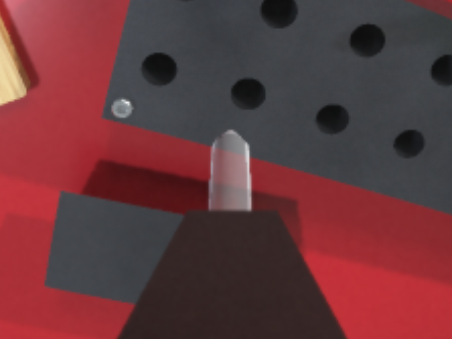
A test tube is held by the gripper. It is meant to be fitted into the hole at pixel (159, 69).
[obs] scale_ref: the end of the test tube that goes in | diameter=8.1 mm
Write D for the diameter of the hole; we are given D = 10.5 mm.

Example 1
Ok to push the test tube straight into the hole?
No. Shift the test tube 20 mm left and 3 mm farther from the camera. Then slide it straight in.
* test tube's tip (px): (230, 133)
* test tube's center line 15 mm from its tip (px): (230, 168)
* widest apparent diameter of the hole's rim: 36 px
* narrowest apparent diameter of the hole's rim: 33 px
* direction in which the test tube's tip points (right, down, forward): [0.00, -0.61, 0.79]
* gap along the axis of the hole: 40 mm
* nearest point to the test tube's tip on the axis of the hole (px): (143, 135)
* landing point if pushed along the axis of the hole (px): (229, 67)
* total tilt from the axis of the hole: 0.9 degrees
